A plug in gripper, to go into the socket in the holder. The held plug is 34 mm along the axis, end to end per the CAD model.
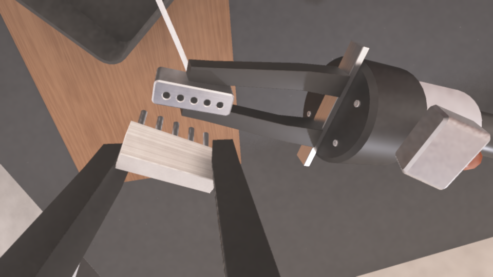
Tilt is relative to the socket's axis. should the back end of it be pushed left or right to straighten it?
right
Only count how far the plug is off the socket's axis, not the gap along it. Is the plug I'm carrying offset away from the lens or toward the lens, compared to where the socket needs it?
It's offset toward the lens.
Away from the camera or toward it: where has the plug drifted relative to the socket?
Toward it
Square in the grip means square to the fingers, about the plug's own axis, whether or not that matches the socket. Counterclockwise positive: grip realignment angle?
+29°
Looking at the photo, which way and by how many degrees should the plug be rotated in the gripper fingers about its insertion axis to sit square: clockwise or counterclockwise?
counterclockwise, 29°
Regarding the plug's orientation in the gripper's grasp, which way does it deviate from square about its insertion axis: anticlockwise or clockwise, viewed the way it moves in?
Clockwise
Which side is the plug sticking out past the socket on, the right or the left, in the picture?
left
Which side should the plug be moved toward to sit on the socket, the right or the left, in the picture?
right
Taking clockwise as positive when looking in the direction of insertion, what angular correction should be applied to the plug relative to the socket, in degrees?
-12°
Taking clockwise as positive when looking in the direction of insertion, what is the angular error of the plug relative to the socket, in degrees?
12°
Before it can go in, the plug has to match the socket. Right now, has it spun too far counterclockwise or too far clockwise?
clockwise
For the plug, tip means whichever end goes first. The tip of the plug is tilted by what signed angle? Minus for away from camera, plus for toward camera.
+8°
